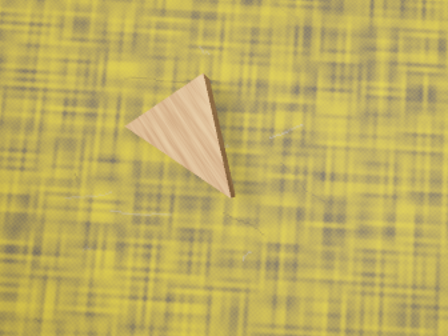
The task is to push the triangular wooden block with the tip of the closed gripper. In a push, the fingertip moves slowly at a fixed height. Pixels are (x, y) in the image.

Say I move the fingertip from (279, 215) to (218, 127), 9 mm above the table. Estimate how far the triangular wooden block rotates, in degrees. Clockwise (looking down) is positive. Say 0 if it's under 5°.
0
